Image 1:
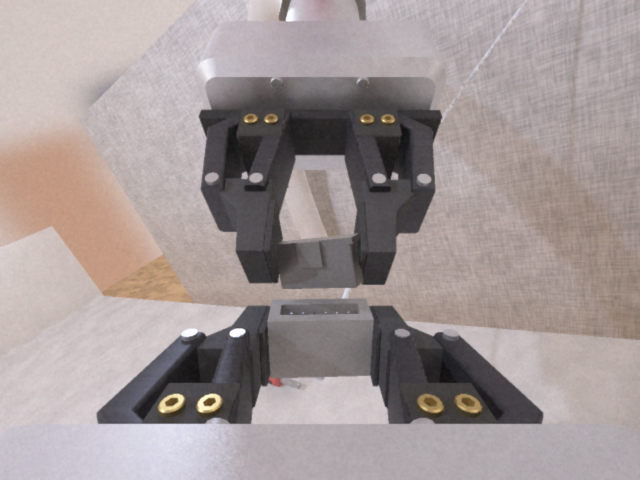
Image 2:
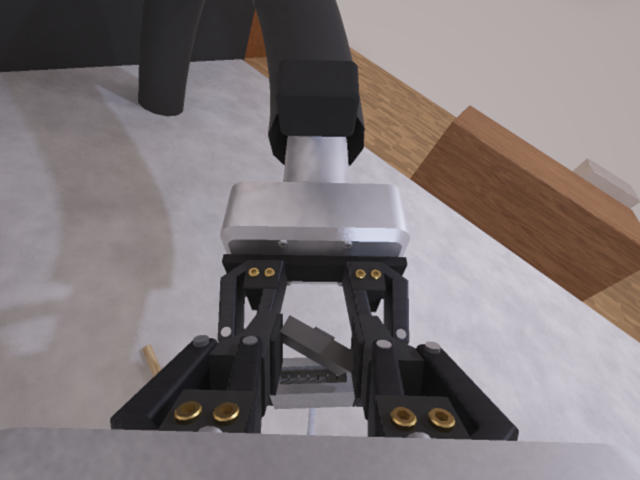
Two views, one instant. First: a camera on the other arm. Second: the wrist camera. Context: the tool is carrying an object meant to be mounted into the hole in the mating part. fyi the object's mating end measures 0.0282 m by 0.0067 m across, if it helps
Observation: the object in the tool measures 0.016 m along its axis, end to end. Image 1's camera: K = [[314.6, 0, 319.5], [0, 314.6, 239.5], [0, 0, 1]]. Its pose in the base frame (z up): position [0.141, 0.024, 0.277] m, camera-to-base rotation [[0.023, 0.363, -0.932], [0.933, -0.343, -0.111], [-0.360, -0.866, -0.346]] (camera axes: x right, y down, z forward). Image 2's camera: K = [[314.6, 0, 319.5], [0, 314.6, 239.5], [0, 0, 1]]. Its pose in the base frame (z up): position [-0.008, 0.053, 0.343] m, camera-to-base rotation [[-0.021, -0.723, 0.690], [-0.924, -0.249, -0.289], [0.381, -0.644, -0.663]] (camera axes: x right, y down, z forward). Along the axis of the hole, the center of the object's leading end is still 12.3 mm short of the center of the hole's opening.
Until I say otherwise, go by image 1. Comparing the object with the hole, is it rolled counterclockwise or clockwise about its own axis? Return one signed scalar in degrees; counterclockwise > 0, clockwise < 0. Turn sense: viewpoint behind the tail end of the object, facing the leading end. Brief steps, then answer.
Across its leading end, its midline runs from (286, 286) to (360, 284)
Matched to the hole, that would run from (279, 292) to (362, 278)
So it's rolled about 28° clockwise
Final answer: -28
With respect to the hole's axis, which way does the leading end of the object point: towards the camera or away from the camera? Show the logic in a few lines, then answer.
Leading end at (321, 285)
10 mm back along its center line: (316, 256)
If it were straight, that would be at (321, 257)
The difference has a component of 2.2 px away from the camera
At about 1.12 px/mm, that's 2.2 / 1.12 = 2.0 mm
Its tail end leans asin(2.0 / 10) = 12° that way, so its leading end points towards the camera
Final answer: Towards
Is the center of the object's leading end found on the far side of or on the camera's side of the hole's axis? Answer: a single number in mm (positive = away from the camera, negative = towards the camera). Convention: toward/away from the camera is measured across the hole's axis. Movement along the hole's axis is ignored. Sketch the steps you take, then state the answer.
Image 1: leading end at (321, 285), hole at (320, 309)
Image 2: leading end at (312, 350), hole at (313, 374)
Let g be the gap along the axis, d the offset away from image 1's camera, and s the offset to the right in image 1
s ≈ 0.4 mm
In image 1 it looks 7.8 mm out along the axis: 0.86 g + 0.51 d = 7.8
In image 2 it looks 8.9 mm out along the axis: 0.31 g - 0.95 d + 0.01 s = 8.9
Solving: g = 12.3 mm, d = -5.4 mm
Final answer: -5.4
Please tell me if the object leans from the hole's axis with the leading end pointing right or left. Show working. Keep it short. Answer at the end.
Leading end at (321, 285)
10 mm back along its center line: (316, 256)
If it were straight, that would be at (321, 257)
The difference has a component of 5.0 px left
At about 3.03 px/mm, that's 5.0 / 3.03 = 1.7 mm
Its tail end leans asin(1.7 / 10) = 10° that way, so its leading end points right
Final answer: Right
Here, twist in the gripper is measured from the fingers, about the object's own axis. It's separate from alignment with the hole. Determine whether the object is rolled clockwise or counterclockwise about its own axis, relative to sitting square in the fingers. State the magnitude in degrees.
25° clockwise
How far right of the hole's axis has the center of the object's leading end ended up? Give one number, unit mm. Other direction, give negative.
0.4
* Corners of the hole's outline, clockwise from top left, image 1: (281, 304), (357, 303), (360, 313), (279, 315)
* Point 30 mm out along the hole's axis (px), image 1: (320, 230)
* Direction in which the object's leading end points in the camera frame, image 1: [0.16, 0.98, 0.13]
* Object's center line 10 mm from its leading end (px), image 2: (316, 346)
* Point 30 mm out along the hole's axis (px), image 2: (313, 346)
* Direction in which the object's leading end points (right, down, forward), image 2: [-0.18, 0.49, 0.85]
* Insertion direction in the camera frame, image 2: [-0.02, 0.66, 0.75]
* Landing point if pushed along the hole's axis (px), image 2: (312, 361)
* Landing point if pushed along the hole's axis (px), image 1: (321, 317)
